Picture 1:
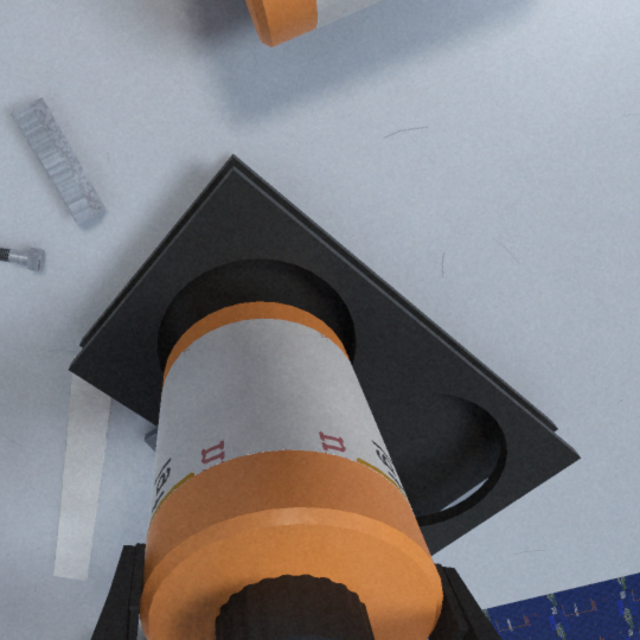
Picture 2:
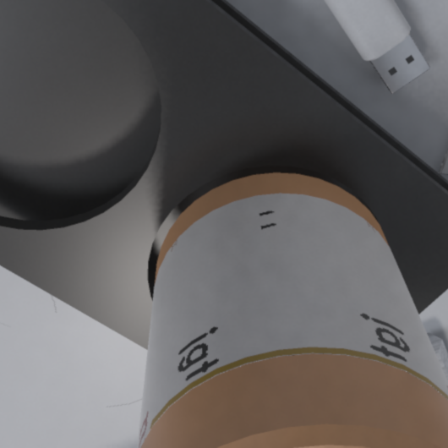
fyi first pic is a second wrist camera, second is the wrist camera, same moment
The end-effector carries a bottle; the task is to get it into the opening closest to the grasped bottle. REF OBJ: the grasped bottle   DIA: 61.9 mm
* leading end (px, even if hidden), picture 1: (256, 381)
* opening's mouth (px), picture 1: (255, 350)
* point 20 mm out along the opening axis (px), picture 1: (258, 384)
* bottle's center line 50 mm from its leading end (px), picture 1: (272, 492)
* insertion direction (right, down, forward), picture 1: [0.04, -0.48, 0.88]
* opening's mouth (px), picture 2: (267, 273)
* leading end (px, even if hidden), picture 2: (272, 273)
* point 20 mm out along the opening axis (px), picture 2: (276, 317)
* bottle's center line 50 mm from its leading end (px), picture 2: (292, 410)
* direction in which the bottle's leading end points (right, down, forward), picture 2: [0.00, -0.48, 0.88]
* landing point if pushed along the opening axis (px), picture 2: (268, 254)
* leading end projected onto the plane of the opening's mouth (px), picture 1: (255, 366)
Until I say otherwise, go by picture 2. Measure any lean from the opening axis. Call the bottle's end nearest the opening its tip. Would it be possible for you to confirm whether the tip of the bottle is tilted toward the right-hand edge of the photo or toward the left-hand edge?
It is tilted toward the right-hand edge.
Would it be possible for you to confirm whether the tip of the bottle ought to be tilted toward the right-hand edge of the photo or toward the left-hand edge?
It ought to be tilted toward the left-hand edge.
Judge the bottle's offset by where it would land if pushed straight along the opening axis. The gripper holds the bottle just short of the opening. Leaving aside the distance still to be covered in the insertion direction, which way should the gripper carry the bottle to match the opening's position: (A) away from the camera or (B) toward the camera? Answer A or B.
A
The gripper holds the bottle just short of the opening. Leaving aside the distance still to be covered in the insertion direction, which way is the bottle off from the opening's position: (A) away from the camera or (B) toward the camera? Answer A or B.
B
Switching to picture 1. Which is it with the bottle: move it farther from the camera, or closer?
Move it closer to the camera, 6.4 mm.
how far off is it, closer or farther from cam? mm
farther, 6.4 mm
